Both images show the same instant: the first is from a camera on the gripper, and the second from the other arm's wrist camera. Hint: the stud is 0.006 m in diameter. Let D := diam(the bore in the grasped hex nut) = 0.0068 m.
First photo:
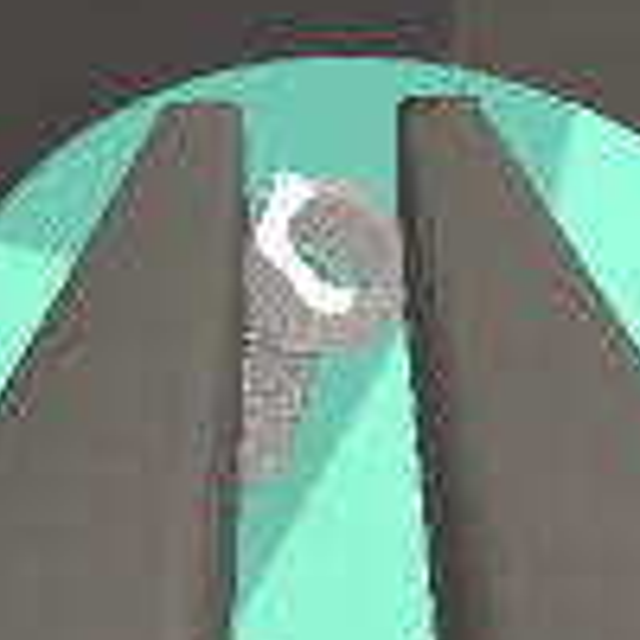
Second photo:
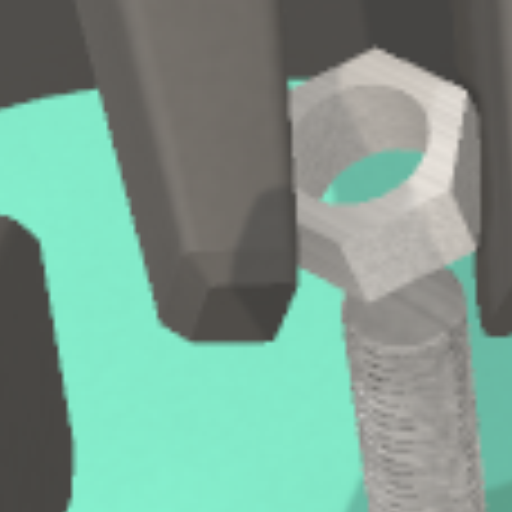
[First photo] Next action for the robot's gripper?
Swing the grasped hex nut's rear end 11° to the left and 4° nearer to the camera, pivoting on its leading end. Shift the grasped hex nut 1 mm to the left and 3 mm further from the camera. Then guide it straight on.
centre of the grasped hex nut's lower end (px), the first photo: (309, 288)
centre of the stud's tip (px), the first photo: (297, 286)
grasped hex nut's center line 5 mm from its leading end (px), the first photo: (338, 243)
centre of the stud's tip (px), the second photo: (402, 300)
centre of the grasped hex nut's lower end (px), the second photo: (387, 208)
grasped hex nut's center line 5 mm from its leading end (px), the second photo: (358, 145)
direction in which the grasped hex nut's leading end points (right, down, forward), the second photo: [0.18, 0.59, 0.78]
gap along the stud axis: 4 mm
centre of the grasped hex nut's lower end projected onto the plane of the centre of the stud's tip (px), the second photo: (393, 256)
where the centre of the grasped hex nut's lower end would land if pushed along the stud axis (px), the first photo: (299, 321)
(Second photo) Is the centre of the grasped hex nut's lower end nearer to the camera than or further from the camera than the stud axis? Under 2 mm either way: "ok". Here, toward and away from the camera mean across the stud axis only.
further
